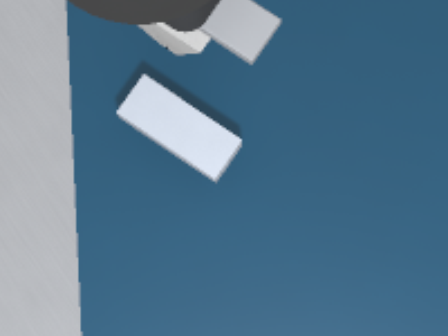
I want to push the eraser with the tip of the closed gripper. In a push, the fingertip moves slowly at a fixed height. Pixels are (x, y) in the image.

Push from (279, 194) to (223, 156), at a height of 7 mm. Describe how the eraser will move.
It slides along with almost no turn.
